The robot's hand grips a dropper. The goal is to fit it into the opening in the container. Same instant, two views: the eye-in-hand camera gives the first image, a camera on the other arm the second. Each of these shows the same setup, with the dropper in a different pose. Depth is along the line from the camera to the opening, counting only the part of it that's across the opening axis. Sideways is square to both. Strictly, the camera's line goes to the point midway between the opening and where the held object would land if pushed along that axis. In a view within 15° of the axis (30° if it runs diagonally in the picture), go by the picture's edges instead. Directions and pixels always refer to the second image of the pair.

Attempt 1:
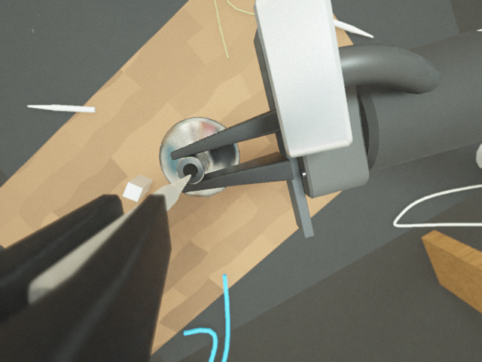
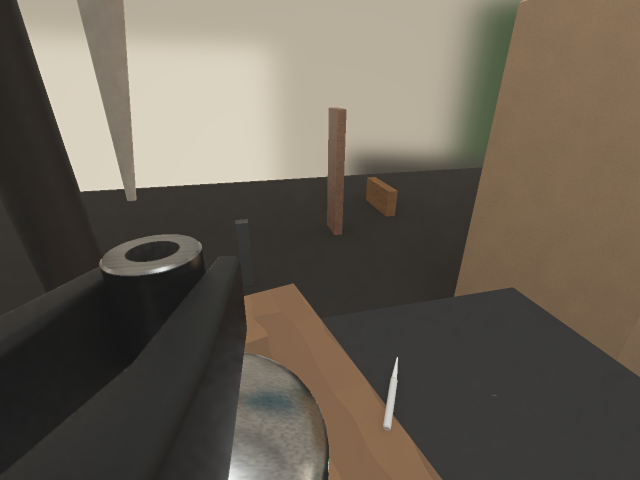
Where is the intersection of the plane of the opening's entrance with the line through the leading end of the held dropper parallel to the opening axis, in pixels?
(144, 252)

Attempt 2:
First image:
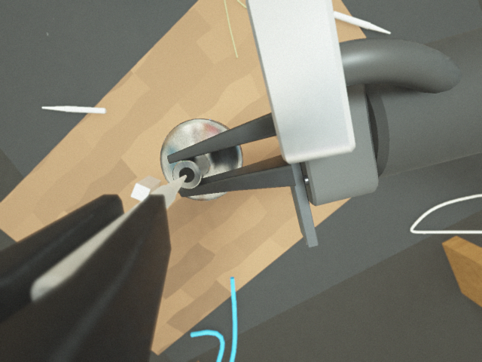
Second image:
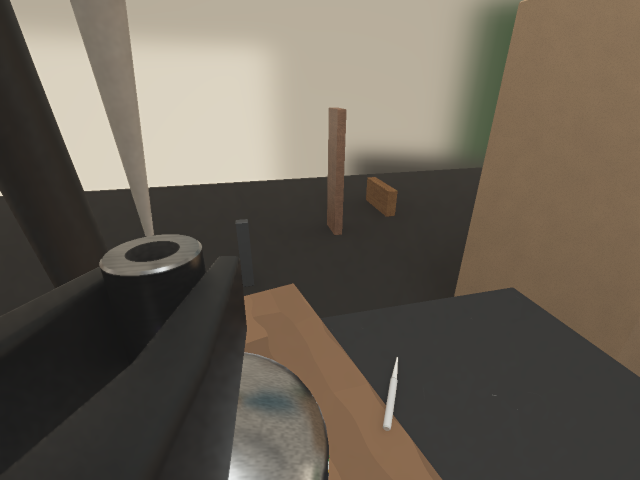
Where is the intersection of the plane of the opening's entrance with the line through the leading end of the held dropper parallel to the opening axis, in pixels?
(153, 250)

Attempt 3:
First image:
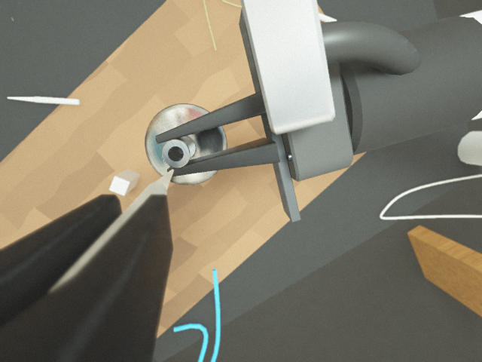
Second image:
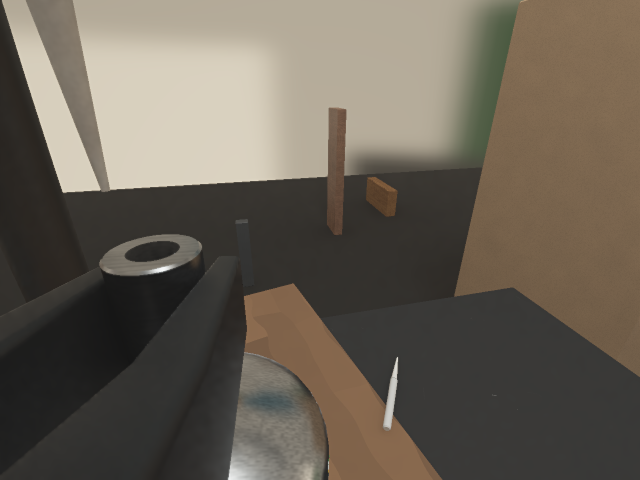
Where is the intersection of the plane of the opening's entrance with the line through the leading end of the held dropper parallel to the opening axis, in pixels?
(119, 244)

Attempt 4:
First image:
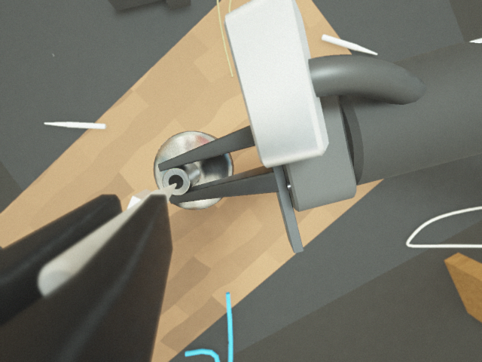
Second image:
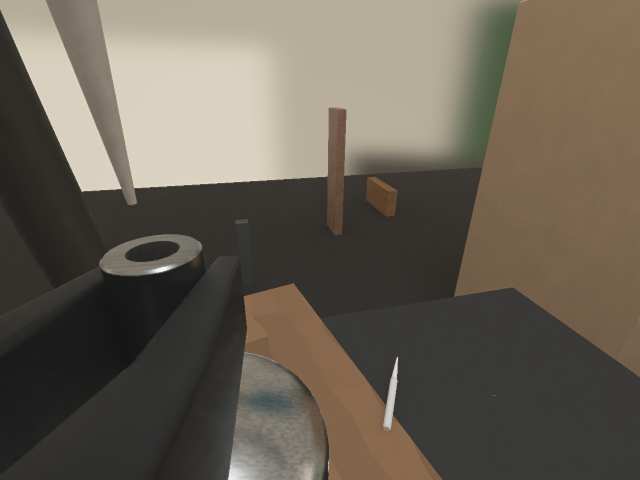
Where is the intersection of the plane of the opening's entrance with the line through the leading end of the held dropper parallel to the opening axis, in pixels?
(144, 256)
